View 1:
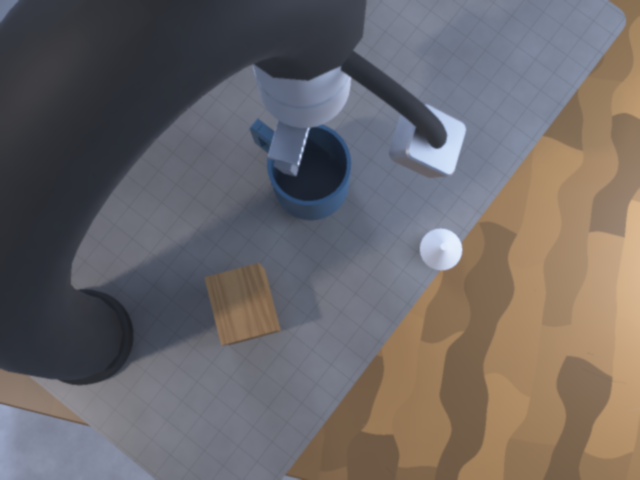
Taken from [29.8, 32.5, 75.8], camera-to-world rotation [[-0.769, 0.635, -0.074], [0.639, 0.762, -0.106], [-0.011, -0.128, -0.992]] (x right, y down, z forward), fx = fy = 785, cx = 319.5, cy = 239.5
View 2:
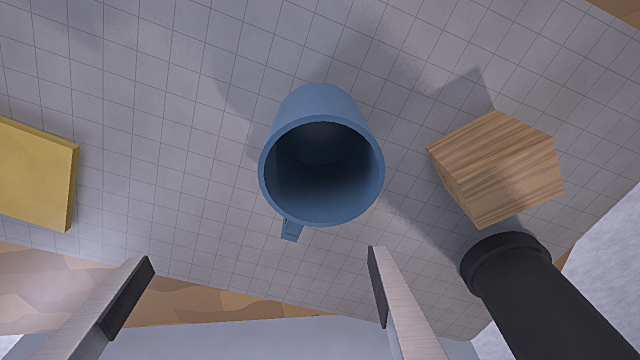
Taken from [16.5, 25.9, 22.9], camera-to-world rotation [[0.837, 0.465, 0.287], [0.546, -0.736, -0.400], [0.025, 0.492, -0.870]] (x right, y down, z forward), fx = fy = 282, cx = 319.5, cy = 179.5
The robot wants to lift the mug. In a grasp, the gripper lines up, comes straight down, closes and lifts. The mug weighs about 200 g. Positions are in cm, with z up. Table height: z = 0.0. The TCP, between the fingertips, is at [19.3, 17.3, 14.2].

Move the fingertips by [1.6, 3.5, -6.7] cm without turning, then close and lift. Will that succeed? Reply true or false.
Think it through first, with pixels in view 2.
Open fingertips: [253, 153] and [405, 146]
Their height above the table: 7.5 cm
Way in: clear.
The fingers overlap it by 1.2 cm from their tips.
Width at the pads: 7.1 cm
Once gripped, the pads press on it about 10° from head-on.
Weight: about 200 g
Center of mass: [316, 151], 1.8 cm horizontally from the middle of where it's gripped
The pads can hold that.
Answer: true

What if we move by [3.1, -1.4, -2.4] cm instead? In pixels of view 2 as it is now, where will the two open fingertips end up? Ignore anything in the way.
[222, 268] and [388, 261]

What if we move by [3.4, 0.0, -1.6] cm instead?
[235, 265] and [414, 257]

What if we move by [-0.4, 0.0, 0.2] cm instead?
[139, 264] and [361, 255]

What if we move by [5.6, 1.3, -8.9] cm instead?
[294, 190] and [417, 185]

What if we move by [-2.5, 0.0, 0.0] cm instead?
[87, 239] and [317, 229]

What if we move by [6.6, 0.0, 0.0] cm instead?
[288, 315] and [473, 306]

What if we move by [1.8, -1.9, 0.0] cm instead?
[179, 303] and [373, 294]
